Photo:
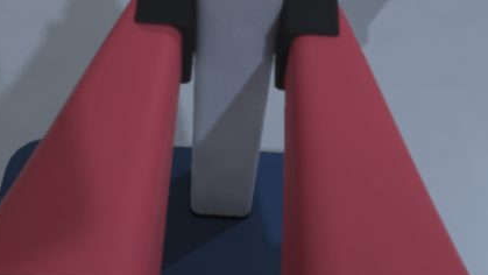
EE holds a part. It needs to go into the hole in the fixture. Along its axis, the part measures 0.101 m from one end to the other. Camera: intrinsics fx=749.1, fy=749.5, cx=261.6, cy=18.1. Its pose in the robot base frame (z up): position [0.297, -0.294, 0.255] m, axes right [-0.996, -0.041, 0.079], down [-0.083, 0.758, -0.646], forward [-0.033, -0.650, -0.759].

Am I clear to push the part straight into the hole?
Yes. It's lined up and straight, so guide it straight in.
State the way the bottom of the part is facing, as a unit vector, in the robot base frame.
[0.00, 0.01, -1.00]
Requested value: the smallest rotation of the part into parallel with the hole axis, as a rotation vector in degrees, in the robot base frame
[-1, 0, 0]
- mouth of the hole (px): (221,191)
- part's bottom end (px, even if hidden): (222,189)
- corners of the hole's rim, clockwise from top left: (193,162), (252,166), (250,221), (188,217)
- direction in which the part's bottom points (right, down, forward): [-0.08, 0.65, 0.75]
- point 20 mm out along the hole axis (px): (224,154)
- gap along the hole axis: 1.4 mm
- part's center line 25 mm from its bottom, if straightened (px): (225,142)
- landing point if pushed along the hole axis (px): (221,191)
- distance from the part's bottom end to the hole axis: 0.2 mm
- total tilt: 1 degree
